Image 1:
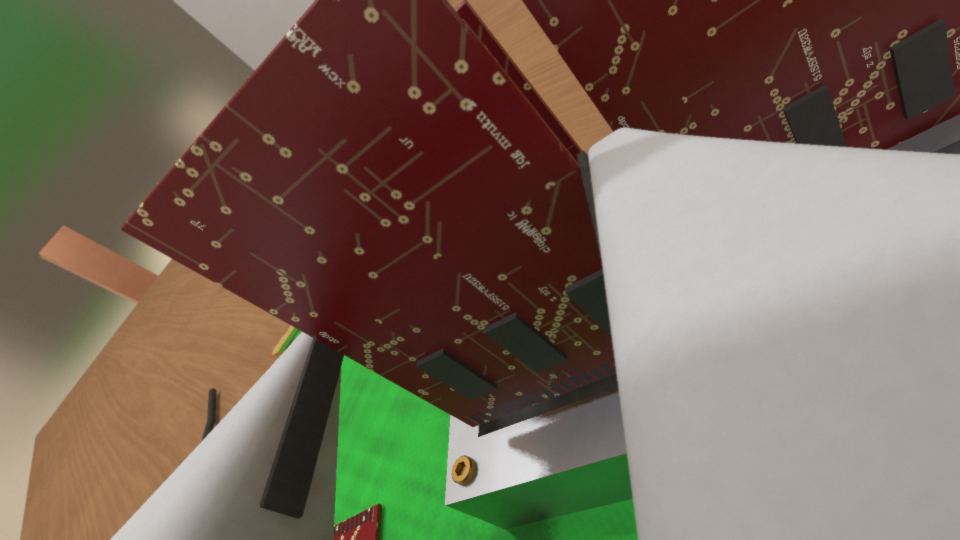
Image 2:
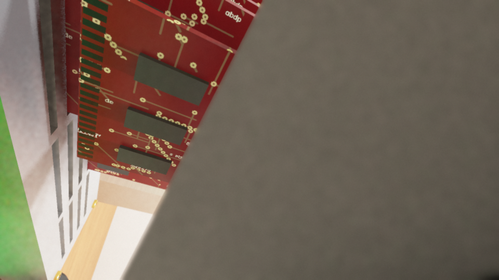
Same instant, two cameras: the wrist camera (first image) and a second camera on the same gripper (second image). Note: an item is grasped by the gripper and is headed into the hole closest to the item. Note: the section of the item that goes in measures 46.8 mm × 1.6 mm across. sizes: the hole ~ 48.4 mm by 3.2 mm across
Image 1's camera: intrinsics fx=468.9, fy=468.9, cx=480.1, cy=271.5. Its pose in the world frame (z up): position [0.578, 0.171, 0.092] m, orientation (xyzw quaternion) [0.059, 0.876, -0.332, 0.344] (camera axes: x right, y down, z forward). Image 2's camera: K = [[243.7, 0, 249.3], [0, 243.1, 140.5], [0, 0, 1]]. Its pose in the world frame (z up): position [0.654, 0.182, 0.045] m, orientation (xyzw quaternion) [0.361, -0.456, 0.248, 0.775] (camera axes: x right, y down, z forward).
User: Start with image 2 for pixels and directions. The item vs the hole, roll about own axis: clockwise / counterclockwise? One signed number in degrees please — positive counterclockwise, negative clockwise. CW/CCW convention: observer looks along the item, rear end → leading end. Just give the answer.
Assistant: 0

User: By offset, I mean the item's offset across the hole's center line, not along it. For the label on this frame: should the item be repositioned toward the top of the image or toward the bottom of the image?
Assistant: Top

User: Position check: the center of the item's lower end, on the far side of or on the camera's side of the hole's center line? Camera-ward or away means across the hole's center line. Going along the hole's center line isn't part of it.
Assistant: Far side

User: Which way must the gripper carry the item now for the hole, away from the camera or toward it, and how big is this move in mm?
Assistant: Toward the camera, 1 mm.
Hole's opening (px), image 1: (575, 394)
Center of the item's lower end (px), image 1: (575, 385)
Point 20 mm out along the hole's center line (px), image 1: (511, 346)
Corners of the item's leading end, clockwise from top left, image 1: (475, 419), (704, 331), (708, 339), (475, 427)
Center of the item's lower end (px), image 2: (79, 90)
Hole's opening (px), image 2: (48, 54)
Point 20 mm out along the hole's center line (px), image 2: (150, 93)
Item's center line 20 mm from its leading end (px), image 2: (172, 124)
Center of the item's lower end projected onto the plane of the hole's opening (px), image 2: (41, 77)
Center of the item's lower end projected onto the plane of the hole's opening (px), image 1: (596, 400)

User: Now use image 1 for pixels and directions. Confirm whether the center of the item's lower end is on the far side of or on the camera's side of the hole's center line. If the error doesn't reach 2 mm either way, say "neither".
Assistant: Camera's side

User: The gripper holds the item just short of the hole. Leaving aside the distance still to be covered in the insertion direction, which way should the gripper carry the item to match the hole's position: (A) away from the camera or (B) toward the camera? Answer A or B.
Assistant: A
